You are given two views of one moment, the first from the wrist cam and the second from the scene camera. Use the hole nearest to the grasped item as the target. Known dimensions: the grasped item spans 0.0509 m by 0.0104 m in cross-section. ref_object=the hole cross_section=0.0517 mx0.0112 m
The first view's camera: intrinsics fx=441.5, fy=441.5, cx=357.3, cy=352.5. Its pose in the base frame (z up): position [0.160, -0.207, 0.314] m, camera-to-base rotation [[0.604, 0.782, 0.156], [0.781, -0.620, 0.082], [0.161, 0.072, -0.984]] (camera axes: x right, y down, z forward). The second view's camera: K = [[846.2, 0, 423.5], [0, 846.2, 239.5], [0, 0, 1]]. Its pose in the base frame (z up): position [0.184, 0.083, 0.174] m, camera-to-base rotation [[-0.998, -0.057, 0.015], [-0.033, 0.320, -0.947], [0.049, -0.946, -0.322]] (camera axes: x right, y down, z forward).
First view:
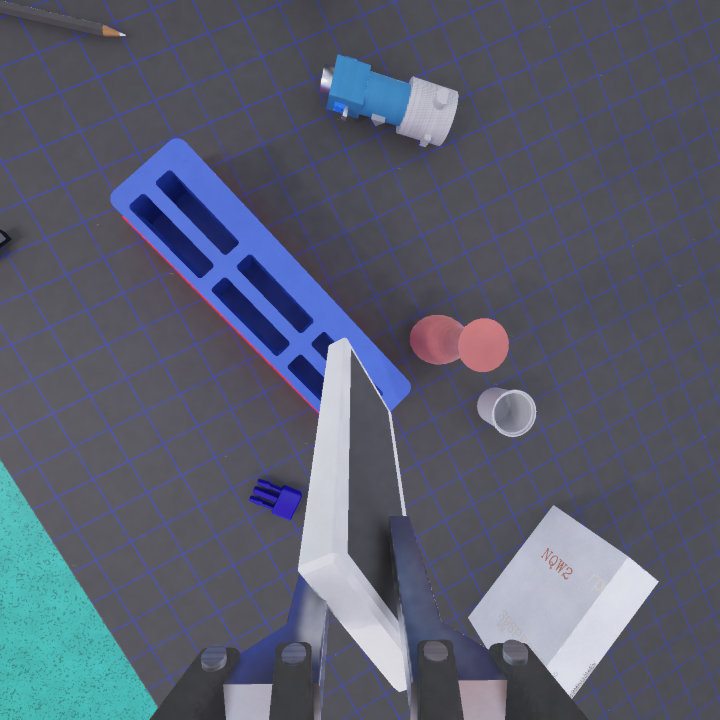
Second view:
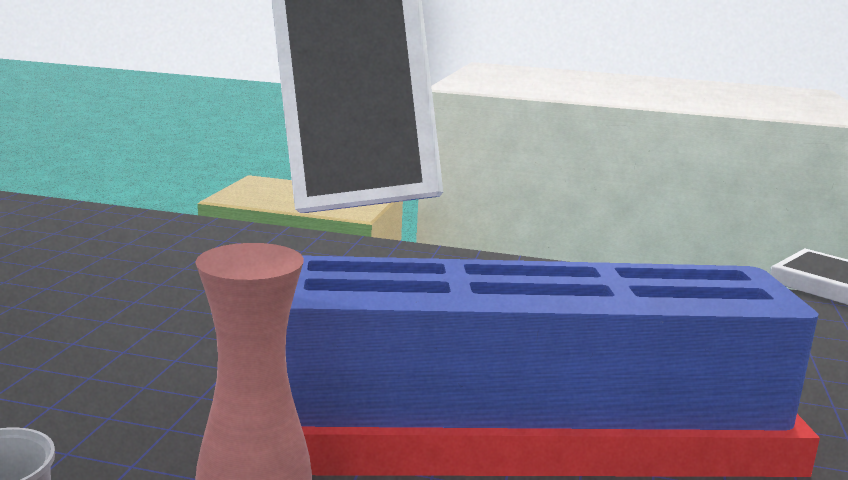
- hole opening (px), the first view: [347, 369]
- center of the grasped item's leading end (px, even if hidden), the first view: [360, 380]
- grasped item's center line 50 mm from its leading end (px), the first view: [362, 435]
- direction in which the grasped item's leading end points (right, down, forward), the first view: [-0.01, -0.39, 0.92]
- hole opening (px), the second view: [377, 285]
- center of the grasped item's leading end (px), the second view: [369, 204]
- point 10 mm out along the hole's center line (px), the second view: [378, 259]
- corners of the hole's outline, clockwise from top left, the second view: [305, 278], [448, 281], [451, 293], [303, 290]
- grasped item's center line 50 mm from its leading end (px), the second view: [353, 60]
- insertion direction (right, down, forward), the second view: [-0.05, 0.95, 0.32]
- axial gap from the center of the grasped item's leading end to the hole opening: 2.99 cm
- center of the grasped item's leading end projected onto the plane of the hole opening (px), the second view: [367, 285]
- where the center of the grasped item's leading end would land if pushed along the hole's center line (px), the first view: [352, 373]
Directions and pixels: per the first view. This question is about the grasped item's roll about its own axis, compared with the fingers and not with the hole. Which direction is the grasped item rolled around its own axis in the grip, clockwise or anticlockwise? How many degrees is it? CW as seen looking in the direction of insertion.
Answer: anticlockwise, 28°
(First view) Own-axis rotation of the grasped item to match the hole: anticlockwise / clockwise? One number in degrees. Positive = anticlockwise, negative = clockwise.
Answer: +13
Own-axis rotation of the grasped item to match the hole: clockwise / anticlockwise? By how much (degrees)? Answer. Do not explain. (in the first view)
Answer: anticlockwise, 13°
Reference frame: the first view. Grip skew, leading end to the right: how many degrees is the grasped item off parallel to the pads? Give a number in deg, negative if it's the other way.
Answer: 0
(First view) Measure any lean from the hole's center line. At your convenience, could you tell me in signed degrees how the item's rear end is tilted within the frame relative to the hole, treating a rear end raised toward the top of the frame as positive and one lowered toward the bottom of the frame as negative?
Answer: -19°
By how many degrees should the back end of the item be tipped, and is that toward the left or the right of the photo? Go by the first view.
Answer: 8°, toward the right.
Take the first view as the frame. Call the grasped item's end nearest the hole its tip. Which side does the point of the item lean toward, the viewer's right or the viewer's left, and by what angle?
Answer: The viewer's right, 8°
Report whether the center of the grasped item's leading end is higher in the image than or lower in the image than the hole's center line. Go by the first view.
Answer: lower
